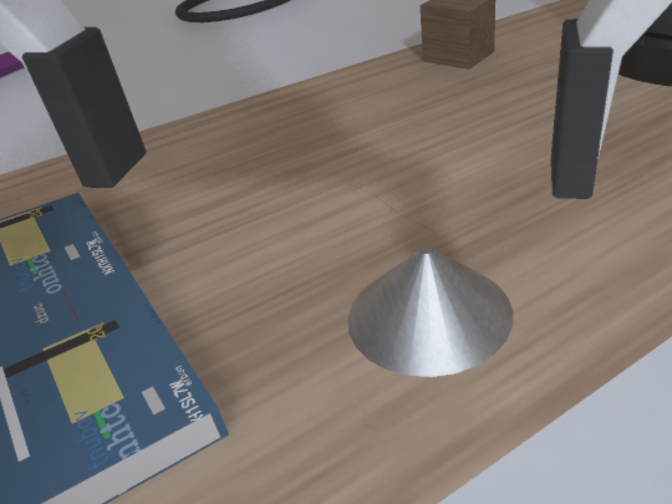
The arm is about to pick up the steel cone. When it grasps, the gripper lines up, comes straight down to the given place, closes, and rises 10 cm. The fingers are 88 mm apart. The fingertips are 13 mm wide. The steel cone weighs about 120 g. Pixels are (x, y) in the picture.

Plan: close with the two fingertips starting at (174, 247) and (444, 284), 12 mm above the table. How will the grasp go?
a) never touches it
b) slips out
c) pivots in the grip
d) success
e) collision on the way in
e
